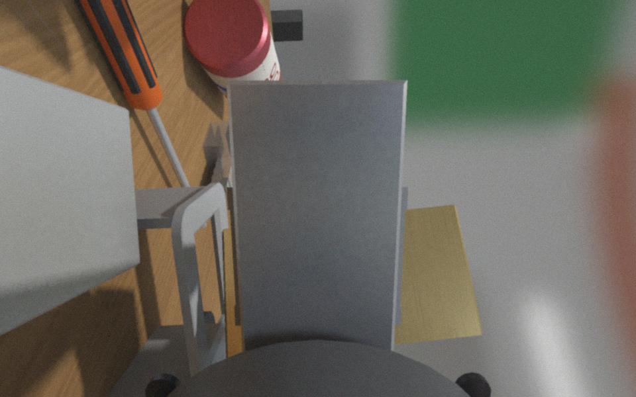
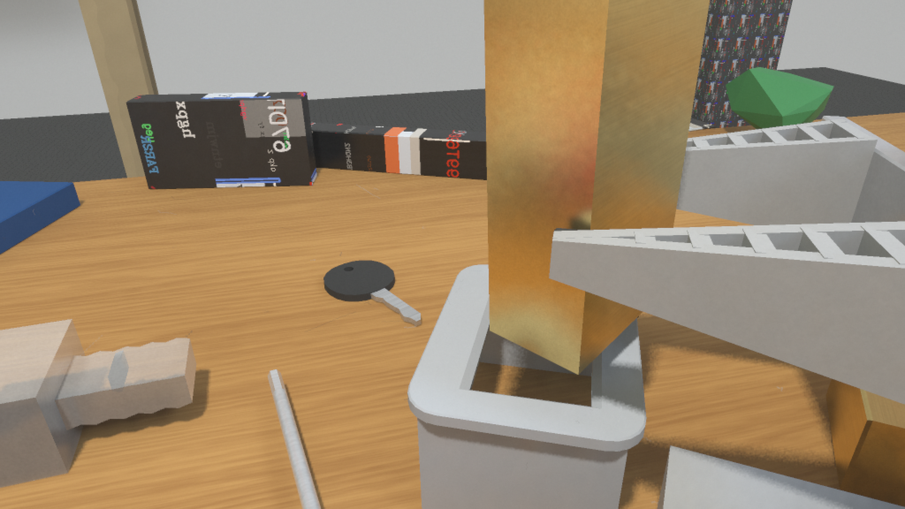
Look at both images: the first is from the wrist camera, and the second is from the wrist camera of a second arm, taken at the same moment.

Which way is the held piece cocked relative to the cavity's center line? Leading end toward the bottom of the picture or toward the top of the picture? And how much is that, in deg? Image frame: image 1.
down, 3.6°
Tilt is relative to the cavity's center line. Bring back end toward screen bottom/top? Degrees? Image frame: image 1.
Toward screen bottom, 3.6°
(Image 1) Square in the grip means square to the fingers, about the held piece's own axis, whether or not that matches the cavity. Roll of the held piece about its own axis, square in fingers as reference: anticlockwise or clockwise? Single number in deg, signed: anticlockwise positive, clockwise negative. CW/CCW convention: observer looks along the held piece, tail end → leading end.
-29.7
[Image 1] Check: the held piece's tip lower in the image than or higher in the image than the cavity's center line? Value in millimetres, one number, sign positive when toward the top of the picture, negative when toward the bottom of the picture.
-4.6
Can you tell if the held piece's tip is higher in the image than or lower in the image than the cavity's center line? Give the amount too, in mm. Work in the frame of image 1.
lower, 4.6 mm
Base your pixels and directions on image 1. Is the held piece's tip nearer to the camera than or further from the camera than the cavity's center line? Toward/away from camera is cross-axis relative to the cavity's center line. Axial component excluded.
nearer
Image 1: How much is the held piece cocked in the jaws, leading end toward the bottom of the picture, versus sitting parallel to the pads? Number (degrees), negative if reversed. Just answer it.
5.5
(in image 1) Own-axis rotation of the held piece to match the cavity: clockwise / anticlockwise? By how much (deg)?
anticlockwise, 29.6°
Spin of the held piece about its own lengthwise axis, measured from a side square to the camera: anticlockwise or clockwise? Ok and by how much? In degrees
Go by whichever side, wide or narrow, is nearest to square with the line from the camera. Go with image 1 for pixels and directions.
clockwise, 3.0°
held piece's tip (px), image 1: (232, 294)
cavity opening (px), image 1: (215, 280)
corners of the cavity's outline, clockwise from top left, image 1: (218, 213), (229, 313), (211, 357), (196, 237)
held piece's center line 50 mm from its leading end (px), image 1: (383, 277)
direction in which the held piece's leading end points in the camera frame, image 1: [-0.99, 0.10, -0.01]
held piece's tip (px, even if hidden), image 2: (579, 313)
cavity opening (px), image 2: (538, 337)
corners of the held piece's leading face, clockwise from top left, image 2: (494, 332), (580, 266), (657, 295), (576, 374)
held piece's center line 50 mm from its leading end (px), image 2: (594, 107)
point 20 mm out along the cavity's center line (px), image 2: (543, 267)
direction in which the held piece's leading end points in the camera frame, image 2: [0.05, 0.86, 0.50]
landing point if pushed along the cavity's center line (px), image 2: (576, 340)
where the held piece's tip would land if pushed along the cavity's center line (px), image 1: (208, 295)
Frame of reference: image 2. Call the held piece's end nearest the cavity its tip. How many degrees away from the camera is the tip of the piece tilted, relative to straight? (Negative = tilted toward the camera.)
3.4°
